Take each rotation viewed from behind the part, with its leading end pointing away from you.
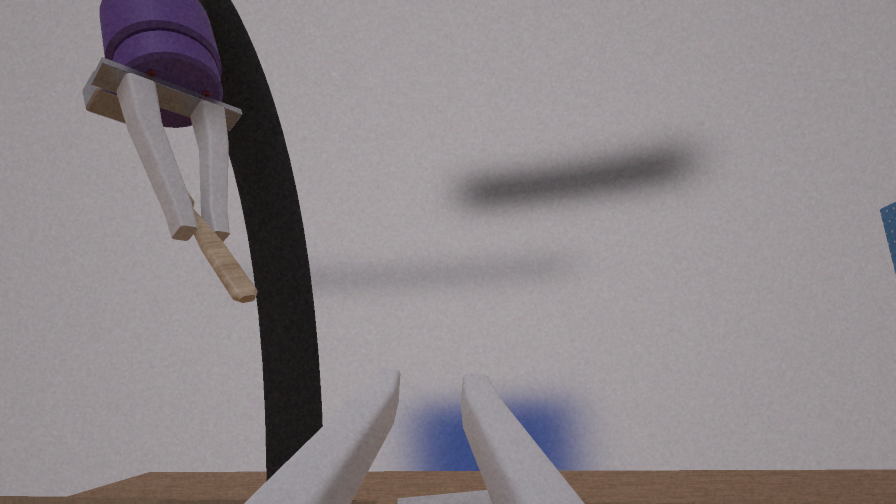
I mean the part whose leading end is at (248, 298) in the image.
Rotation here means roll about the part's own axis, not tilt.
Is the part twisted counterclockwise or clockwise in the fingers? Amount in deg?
clockwise, 15.5°
